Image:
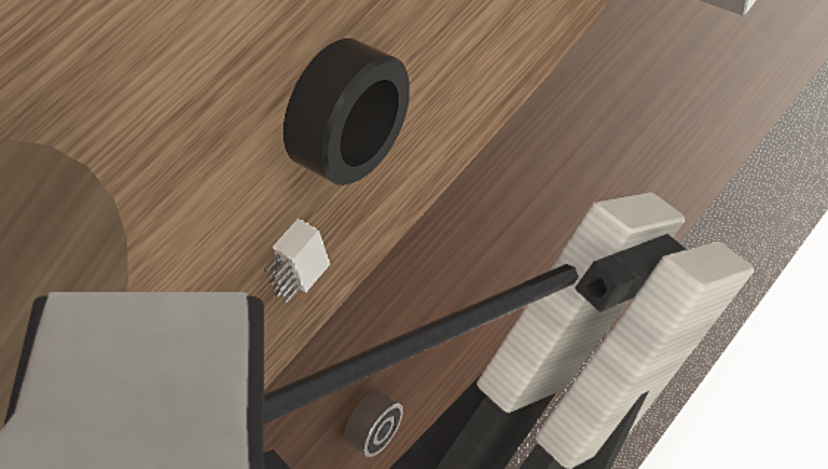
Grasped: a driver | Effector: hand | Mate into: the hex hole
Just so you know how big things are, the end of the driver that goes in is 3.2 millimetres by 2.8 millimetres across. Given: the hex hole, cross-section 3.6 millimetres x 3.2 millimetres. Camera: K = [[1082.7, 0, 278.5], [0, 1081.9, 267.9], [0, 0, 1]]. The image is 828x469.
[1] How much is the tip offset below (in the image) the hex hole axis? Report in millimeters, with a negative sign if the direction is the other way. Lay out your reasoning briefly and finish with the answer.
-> Tip at [570, 273], hex hole at [596, 287]
Gap along the axis ≈ 5.2 mm
Pushed straight in, it lands at [589, 266]
Its miss has a component of 21.9 px up in the image
Scale that way ≈ 6.62 px/mm
Offset = 21.9 / 6.62 = 3.3 mm
Answer: -3.3
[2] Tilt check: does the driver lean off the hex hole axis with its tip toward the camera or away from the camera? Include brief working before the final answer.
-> If it were straight, the driver would be seen about 34° from end-on
It's seen about 43° from end-on
Its tail end leans 43 - 34 = 9° away from the camera, so its tip points toward the camera
Answer: Toward
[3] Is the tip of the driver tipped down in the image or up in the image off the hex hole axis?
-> Up
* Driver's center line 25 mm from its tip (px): [452, 325]
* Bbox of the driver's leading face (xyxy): [562, 263, 579, 283]
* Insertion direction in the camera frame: [0.72, -0.20, 0.66]
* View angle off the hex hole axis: 33 degrees
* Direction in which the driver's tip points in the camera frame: [0.79, -0.28, 0.54]
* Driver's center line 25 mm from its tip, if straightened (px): [469, 312]
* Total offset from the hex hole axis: 3.3 mm
